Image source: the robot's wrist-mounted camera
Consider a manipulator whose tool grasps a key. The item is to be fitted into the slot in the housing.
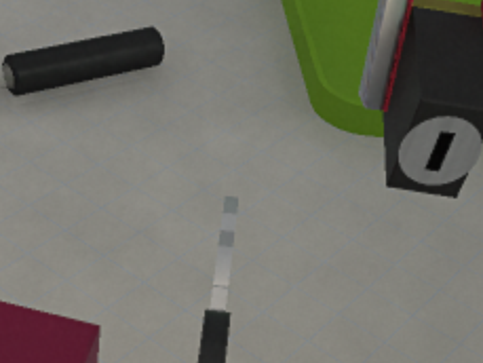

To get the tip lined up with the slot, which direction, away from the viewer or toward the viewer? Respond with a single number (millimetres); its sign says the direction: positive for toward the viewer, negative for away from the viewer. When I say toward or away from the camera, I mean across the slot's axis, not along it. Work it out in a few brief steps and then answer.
Tip at [231, 202], slot at [439, 151]
Gap along the axis ≈ 23.4 mm
Pushed straight in, it lands at [241, 107]
Its miss has a component of 58.8 px toward the viewer
Scale that way ≈ 5.43 px/mm
Offset = 58.8 / 5.43 = 10.8 mm
=> -10.8

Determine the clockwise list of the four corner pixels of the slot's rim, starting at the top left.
[440, 130], [455, 133], [438, 171], [424, 169]

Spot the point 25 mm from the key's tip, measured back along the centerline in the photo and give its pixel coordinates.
[215, 328]

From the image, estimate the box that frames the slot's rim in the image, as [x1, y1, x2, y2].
[424, 130, 455, 171]

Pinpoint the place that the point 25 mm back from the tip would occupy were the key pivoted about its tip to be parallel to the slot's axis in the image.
[217, 327]

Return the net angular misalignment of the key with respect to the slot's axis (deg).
1°
